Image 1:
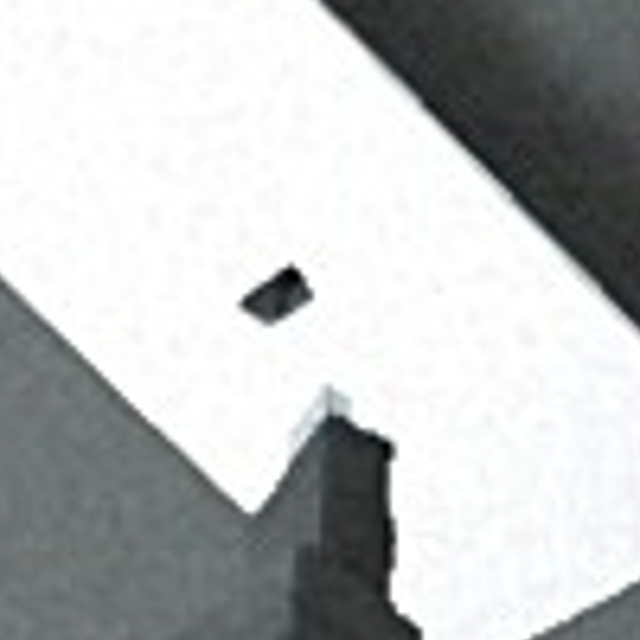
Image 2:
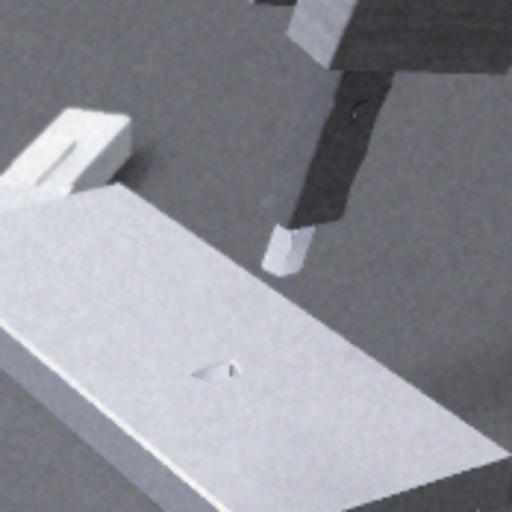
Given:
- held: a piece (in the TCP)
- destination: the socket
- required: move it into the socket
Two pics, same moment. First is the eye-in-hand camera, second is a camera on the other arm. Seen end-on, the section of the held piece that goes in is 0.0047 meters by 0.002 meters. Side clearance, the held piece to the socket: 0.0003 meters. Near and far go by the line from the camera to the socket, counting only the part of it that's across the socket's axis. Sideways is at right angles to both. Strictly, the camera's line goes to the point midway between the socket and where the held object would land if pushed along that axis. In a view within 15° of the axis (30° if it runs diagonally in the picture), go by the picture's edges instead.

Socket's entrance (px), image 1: (278, 299)
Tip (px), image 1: (321, 414)
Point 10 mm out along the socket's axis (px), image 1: (223, 399)
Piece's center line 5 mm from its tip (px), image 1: (319, 471)
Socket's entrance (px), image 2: (217, 371)
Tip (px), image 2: (282, 268)
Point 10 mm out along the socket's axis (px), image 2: (219, 284)
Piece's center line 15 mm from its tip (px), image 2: (329, 137)
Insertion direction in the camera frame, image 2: [-0.01, 0.86, 0.51]
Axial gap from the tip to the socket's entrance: 11.7 mm
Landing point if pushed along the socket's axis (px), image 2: (278, 371)
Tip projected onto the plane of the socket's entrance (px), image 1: (379, 292)

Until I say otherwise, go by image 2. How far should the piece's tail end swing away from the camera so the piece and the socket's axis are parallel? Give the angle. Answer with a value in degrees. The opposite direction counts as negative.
1

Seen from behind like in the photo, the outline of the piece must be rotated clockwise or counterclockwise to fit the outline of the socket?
clockwise

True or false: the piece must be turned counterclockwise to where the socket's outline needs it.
False

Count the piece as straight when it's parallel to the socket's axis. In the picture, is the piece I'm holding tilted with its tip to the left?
Yes

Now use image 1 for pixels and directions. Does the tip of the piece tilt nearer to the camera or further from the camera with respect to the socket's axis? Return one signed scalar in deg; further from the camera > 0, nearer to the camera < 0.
8
